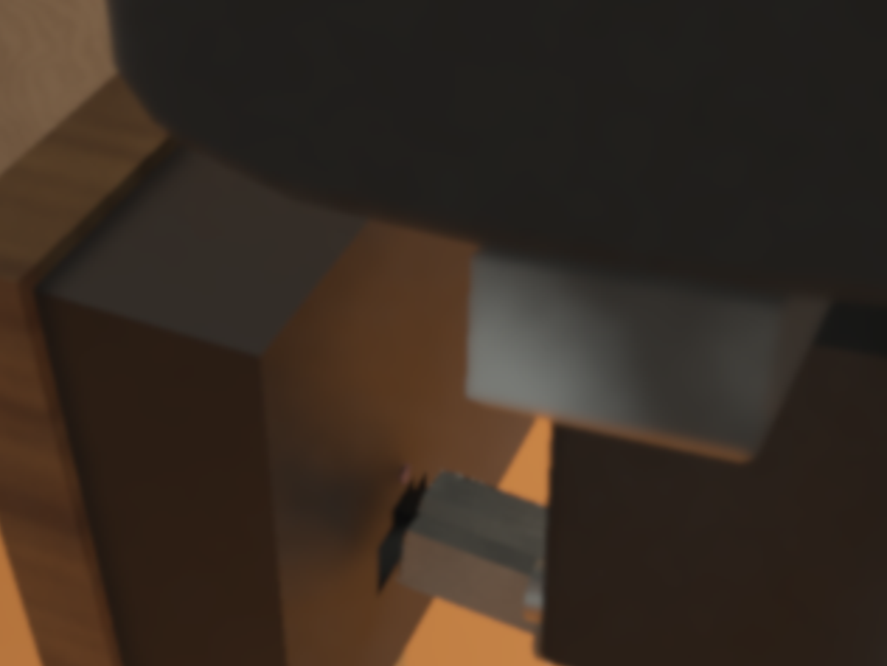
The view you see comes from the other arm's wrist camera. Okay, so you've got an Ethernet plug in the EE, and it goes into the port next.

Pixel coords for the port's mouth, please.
[402, 533]
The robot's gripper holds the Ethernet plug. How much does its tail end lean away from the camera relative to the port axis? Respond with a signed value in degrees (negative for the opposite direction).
1
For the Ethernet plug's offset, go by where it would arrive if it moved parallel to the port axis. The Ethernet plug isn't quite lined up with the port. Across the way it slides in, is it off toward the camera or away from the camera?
toward
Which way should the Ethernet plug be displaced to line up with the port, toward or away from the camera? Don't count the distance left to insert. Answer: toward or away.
away
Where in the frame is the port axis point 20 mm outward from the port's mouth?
[584, 593]
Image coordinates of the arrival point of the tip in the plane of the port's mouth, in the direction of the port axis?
[396, 517]
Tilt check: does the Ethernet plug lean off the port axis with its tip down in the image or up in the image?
Up
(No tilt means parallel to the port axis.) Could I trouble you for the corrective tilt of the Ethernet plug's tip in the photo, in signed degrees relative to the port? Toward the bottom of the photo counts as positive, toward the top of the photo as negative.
+2°
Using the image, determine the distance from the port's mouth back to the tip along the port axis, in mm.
3.1
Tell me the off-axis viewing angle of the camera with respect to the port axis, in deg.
74
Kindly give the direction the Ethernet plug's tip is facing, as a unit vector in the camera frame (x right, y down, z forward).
[-0.90, -0.36, 0.26]
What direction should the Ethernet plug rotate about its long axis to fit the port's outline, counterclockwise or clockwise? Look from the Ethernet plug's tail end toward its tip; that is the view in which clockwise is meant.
Counterclockwise
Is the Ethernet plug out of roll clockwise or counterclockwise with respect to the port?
Clockwise
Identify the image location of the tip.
[424, 526]
